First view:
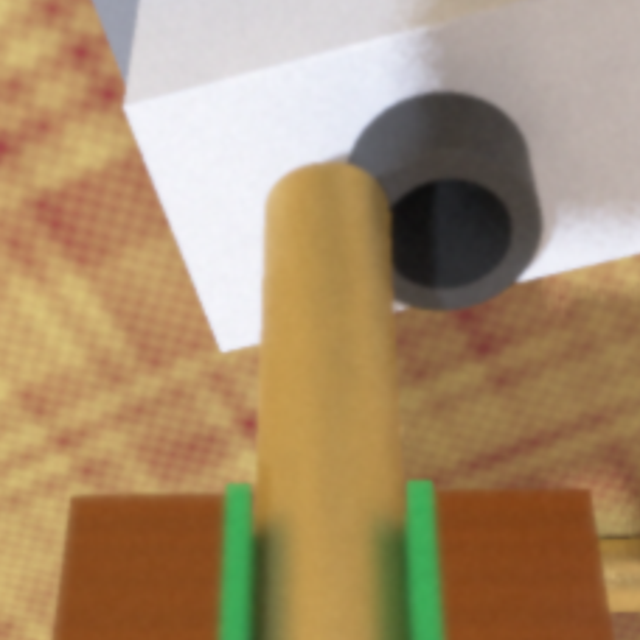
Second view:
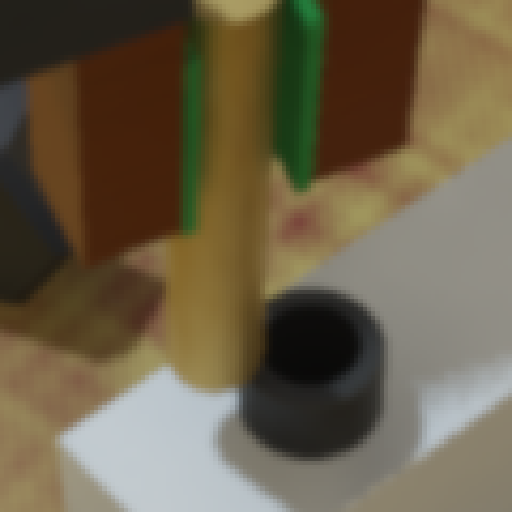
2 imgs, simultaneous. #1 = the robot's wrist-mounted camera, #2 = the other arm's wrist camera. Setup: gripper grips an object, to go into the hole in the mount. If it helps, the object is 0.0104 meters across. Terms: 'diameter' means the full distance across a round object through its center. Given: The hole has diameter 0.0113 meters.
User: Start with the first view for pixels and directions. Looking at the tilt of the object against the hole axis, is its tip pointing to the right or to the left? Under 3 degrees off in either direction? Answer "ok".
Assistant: ok

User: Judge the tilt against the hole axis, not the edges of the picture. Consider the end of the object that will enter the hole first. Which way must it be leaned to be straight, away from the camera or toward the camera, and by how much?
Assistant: Away from the camera, 6.4°

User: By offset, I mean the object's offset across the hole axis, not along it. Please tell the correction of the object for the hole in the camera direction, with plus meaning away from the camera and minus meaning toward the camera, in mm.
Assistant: +4.0 mm
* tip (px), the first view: (325, 211)
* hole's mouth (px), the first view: (446, 235)
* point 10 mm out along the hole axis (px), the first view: (455, 302)
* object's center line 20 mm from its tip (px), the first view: (327, 377)
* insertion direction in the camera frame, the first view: [0.00, -0.65, 0.76]
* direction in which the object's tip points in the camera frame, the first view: [0.01, -0.74, 0.68]
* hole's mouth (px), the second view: (311, 345)
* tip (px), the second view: (213, 352)
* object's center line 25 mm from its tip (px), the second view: (217, 224)
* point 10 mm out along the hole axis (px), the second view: (311, 287)
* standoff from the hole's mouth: 0.7 mm
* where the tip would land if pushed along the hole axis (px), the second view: (213, 356)
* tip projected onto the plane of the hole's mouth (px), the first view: (325, 206)

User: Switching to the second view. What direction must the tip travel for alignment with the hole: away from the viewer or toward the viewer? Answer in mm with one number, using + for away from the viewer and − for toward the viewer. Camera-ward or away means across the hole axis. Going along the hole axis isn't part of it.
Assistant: 1.5
